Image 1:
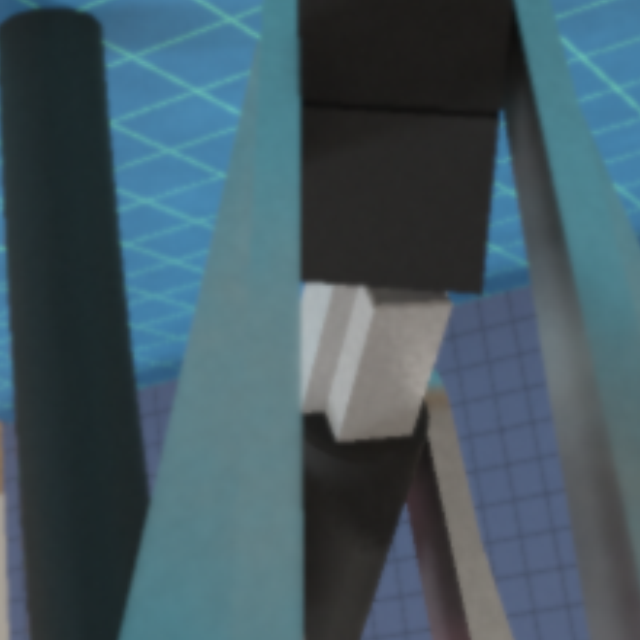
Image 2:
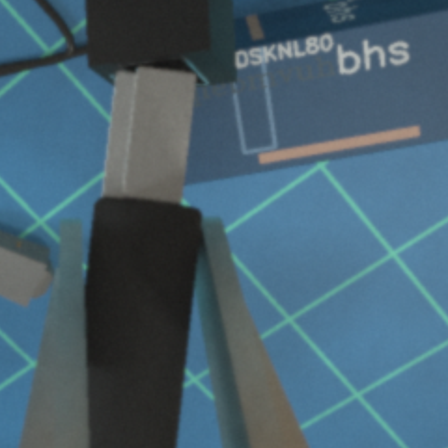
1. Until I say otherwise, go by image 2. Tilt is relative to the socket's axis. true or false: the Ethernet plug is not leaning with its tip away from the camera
true
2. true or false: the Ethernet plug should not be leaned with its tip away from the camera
false
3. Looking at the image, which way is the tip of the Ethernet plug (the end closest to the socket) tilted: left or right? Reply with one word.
right
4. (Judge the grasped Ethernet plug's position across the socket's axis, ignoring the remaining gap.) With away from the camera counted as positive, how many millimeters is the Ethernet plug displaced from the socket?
-2.0 mm
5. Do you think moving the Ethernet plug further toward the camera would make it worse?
Yes
